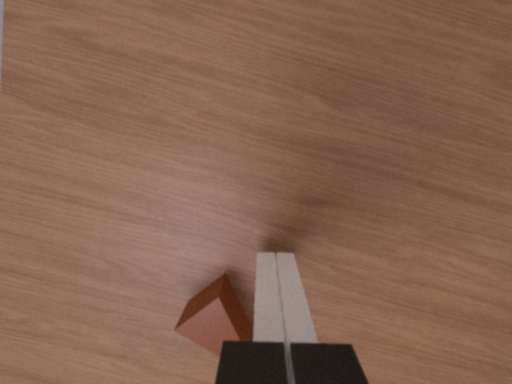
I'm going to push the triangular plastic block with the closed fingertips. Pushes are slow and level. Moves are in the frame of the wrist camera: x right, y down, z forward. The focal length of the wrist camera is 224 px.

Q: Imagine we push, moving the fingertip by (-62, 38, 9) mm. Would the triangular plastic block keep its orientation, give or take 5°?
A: No
